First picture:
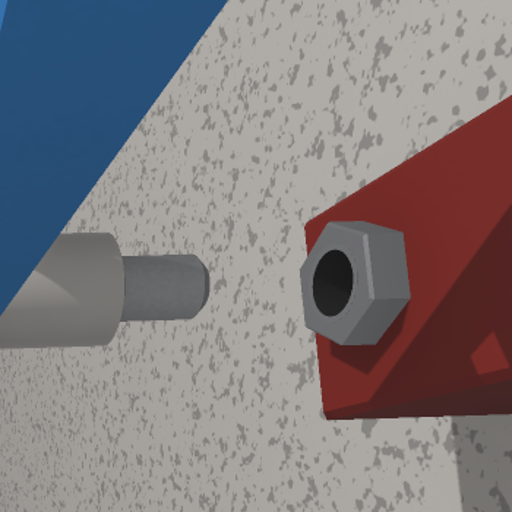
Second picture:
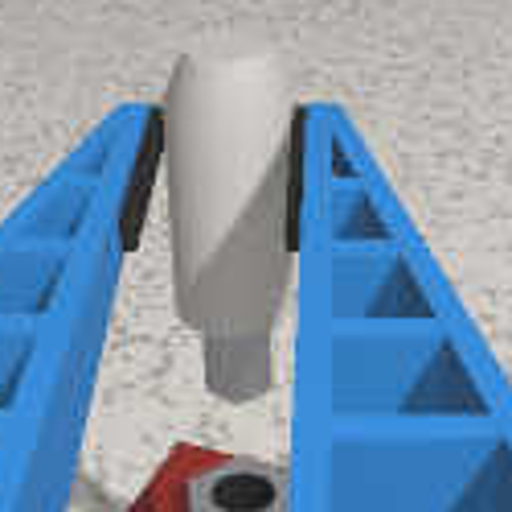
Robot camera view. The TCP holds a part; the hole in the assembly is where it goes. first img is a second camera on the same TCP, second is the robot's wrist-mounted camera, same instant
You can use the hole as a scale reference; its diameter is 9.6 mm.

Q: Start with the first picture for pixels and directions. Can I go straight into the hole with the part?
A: Yes. It's lined up and straight, so push it straight in.
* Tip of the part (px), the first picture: (199, 286)
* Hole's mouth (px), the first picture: (332, 283)
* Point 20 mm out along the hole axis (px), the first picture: (195, 287)
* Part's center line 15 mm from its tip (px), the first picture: (96, 289)
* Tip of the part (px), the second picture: (238, 388)
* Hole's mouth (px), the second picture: (243, 493)
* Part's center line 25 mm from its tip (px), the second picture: (232, 232)
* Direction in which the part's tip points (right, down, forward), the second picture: [0.00, 0.91, 0.42]
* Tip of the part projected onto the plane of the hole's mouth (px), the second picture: (243, 493)
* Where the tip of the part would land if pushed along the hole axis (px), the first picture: (332, 282)
